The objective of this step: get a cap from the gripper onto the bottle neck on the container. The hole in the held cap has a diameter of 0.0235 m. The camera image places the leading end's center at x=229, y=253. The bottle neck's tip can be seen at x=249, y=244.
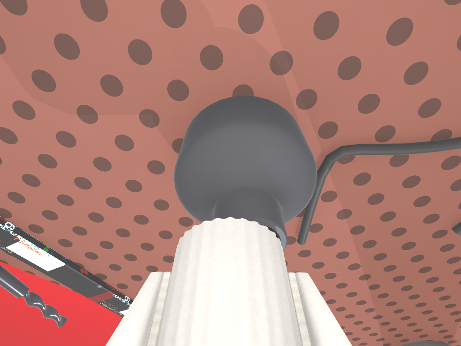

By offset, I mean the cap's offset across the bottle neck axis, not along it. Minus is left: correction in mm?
6 mm

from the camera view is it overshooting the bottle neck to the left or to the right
to the left

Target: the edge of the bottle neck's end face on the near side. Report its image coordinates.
x=249, y=219

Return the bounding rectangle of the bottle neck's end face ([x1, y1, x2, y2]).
[212, 219, 286, 265]

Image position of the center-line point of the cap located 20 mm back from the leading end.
x=229, y=334

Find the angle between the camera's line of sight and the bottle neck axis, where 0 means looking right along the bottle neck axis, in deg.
54 degrees

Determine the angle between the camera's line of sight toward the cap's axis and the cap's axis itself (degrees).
55 degrees

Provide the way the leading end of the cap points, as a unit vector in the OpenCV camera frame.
[0.00, -0.60, 0.80]

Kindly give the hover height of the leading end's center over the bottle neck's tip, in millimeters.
3 mm

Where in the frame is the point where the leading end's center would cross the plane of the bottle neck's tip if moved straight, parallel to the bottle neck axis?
x=229, y=244
